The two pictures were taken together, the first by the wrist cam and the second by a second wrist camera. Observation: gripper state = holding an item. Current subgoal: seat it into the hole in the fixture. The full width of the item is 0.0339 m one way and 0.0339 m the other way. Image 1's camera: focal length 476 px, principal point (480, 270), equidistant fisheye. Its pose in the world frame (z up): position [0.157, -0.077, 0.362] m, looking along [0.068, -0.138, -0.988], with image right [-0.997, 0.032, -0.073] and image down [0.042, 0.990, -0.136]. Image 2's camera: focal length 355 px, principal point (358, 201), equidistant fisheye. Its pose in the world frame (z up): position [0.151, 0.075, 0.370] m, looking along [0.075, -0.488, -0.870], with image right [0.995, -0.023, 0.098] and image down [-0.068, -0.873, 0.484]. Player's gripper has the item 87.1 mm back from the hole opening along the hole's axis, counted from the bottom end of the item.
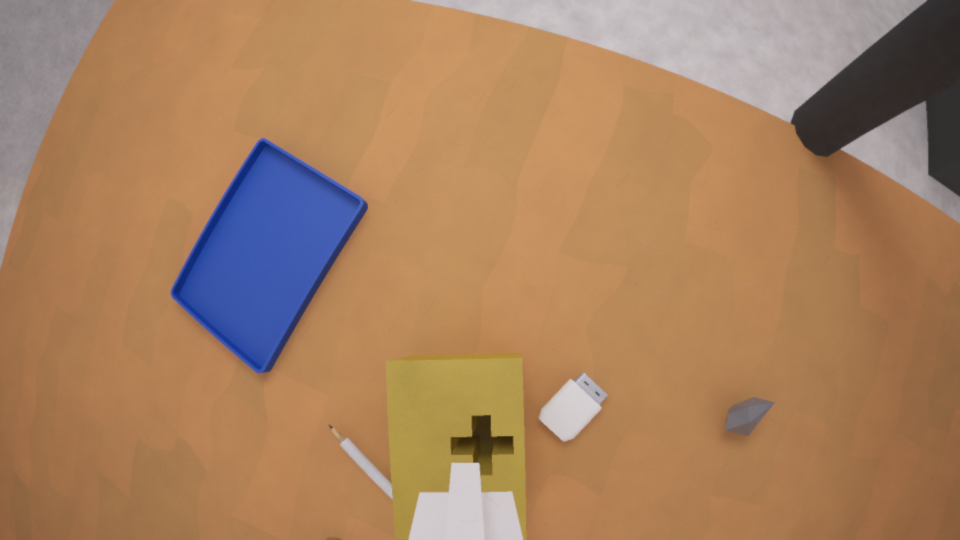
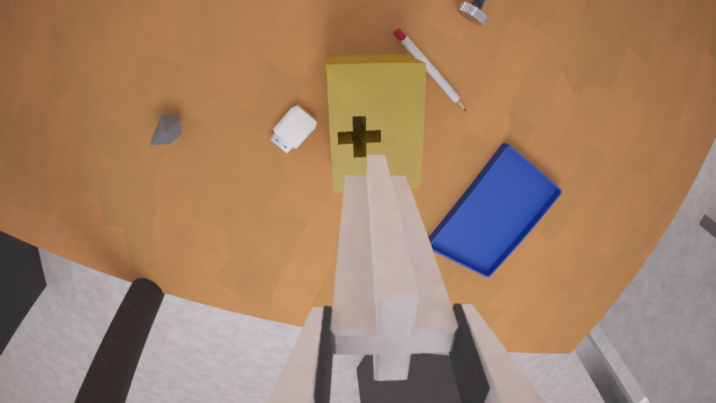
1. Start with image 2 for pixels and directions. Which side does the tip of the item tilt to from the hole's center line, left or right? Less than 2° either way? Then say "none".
right
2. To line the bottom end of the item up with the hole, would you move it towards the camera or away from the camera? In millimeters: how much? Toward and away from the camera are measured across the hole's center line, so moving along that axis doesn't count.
1.9 mm away
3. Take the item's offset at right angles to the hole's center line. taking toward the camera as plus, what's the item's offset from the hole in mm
+1.9 mm
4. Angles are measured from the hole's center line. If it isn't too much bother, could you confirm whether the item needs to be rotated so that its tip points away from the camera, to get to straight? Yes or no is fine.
No
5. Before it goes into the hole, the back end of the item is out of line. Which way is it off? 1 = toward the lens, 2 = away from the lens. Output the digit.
1
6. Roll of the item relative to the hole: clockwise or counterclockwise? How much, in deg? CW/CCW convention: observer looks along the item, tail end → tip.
2° clockwise
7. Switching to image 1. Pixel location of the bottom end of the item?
(466, 503)
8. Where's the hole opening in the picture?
(482, 445)
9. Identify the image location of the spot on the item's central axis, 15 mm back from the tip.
(466, 521)
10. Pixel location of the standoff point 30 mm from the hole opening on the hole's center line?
(477, 459)
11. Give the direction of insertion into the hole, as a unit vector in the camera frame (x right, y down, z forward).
[0.07, 0.14, 0.99]
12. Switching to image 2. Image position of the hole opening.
(359, 137)
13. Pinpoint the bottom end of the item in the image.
(375, 183)
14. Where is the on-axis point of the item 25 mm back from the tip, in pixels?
(377, 200)
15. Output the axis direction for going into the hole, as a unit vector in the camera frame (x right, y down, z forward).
[-0.10, -0.48, 0.87]
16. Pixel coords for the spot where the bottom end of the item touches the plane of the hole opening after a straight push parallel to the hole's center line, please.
(359, 134)
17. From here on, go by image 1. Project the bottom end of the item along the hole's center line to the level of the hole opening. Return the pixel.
(482, 449)
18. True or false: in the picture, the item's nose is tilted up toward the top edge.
True
